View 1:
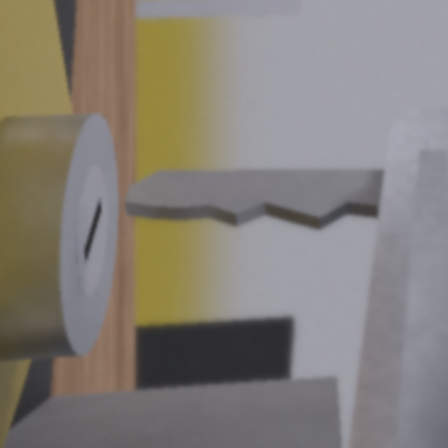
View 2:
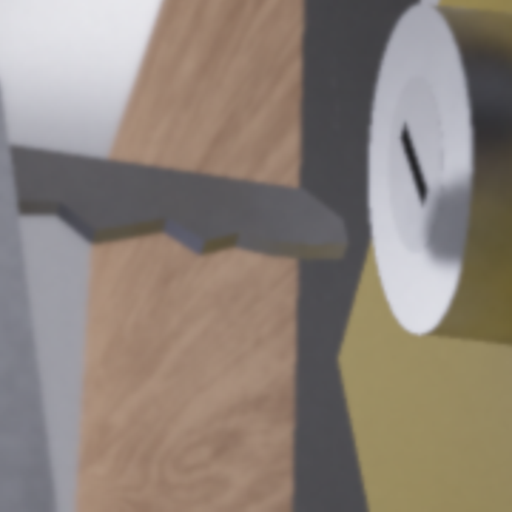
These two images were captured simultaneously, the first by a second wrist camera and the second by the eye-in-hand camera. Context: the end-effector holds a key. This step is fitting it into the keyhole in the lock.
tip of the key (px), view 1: [127, 200]
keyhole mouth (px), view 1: [92, 229]
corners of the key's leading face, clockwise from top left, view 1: [128, 186], [129, 200], [125, 215], [124, 201]
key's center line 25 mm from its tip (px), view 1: [354, 199]
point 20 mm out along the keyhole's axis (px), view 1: [268, 221]
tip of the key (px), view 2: [342, 238]
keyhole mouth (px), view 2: [414, 163]
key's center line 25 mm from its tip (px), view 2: [48, 193]
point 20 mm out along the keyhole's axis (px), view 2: [172, 135]
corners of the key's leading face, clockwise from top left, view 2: [343, 219], [348, 243], [342, 258], [337, 234]
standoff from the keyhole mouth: 5.0 mm
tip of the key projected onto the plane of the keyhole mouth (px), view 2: [403, 246]
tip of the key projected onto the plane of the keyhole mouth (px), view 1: [79, 202]
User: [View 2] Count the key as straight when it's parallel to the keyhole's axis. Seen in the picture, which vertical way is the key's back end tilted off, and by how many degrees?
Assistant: Up, 2°
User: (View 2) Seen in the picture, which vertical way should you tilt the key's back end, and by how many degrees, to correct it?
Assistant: Down, 2°
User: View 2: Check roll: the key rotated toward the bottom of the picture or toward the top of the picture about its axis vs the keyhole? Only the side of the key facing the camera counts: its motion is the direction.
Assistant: down
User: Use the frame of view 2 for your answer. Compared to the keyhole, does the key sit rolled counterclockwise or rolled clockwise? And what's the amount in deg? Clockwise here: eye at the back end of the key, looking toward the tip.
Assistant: clockwise, 3 deg
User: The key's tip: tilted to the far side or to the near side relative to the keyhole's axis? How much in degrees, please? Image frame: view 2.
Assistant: far side, 2 deg
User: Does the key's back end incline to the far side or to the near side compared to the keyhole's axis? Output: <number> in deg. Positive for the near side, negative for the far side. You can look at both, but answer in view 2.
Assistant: +2
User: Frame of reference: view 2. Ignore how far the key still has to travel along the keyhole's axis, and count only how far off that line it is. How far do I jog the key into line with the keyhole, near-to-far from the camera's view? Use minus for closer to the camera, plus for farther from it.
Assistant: -2.4 mm
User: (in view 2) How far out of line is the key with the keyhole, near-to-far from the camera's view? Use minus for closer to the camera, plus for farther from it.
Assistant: +2.4 mm
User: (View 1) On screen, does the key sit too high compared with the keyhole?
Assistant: Yes
